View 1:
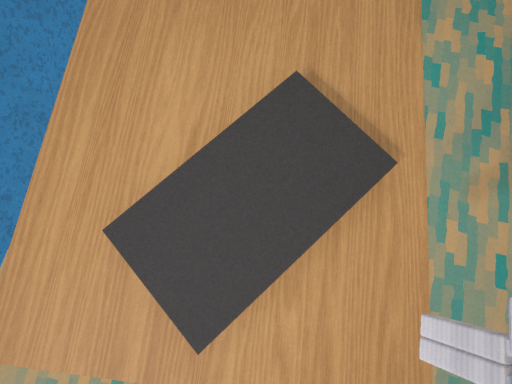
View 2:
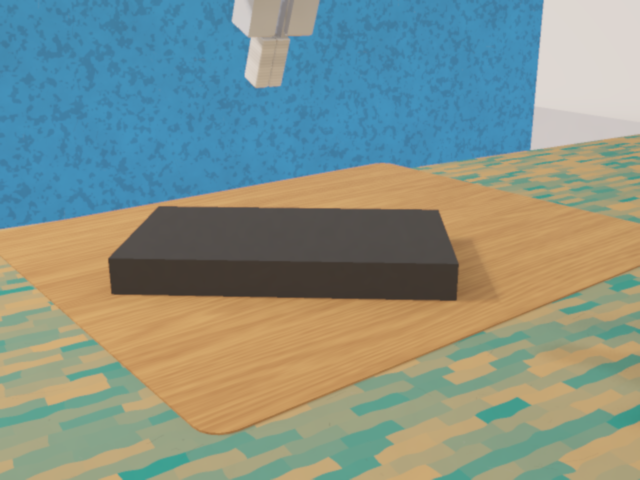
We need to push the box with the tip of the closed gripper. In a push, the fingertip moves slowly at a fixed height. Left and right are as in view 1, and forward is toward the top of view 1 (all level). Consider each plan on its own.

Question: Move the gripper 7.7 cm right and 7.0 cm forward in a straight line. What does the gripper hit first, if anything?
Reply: Nothing

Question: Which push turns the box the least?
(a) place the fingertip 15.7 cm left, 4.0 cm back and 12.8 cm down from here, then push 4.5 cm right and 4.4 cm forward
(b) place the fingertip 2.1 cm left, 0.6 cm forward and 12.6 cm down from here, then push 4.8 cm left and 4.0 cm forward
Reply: (a)

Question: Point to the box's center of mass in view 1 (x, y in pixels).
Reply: (253, 199)
